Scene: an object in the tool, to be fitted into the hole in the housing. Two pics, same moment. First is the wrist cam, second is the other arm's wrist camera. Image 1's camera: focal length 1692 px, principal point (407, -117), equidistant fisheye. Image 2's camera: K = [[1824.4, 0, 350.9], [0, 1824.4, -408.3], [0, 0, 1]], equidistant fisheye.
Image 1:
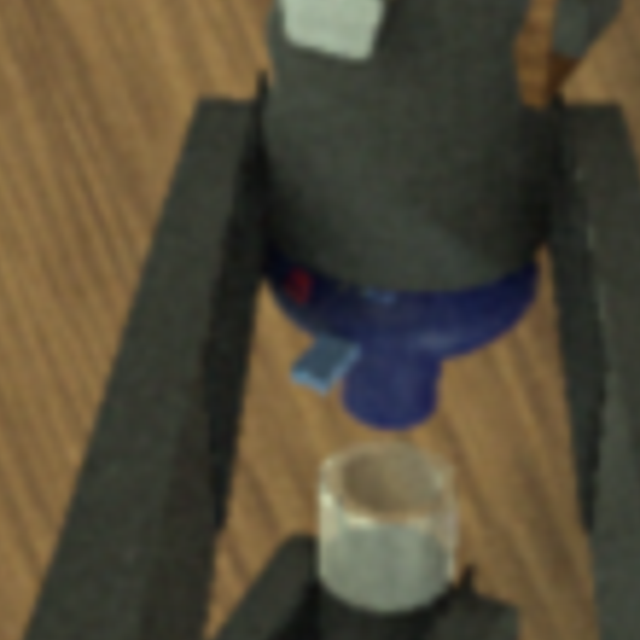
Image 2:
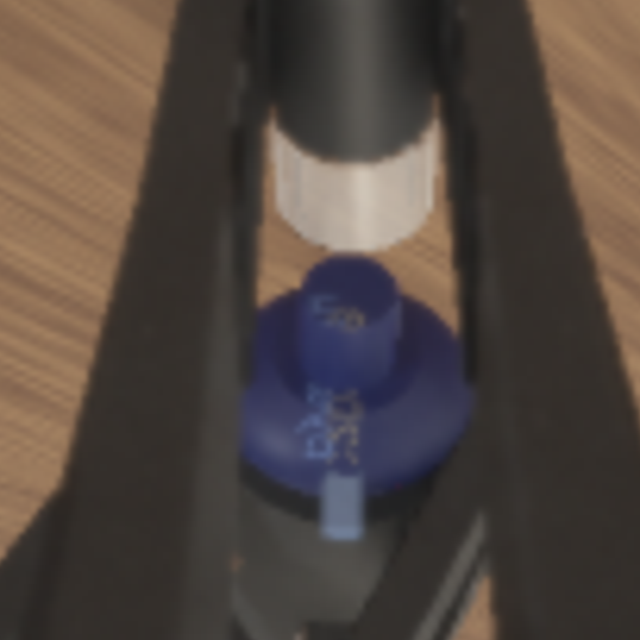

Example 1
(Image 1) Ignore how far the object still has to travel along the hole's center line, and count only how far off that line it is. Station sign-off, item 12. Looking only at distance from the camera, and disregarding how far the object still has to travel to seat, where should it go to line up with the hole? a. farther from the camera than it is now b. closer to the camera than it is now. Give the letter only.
a
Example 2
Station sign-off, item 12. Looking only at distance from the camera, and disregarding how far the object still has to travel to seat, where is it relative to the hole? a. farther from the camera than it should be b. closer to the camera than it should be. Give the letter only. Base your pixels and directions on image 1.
b
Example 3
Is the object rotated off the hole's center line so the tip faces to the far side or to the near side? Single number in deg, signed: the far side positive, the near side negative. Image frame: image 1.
0
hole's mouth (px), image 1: (389, 480)
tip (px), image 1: (388, 402)
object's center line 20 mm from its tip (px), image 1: (405, 201)
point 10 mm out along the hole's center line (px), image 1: (392, 392)
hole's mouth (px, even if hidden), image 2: (355, 194)
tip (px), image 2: (350, 290)
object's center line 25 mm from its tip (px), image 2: (342, 450)
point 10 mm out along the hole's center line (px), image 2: (356, 272)
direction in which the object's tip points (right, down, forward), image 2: [0.03, -0.86, -0.51]
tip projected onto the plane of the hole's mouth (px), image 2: (348, 210)
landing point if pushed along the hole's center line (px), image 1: (386, 492)
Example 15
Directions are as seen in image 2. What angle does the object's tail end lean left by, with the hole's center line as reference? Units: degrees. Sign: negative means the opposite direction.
2
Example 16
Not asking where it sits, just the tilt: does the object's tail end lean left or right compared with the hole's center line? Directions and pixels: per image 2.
left
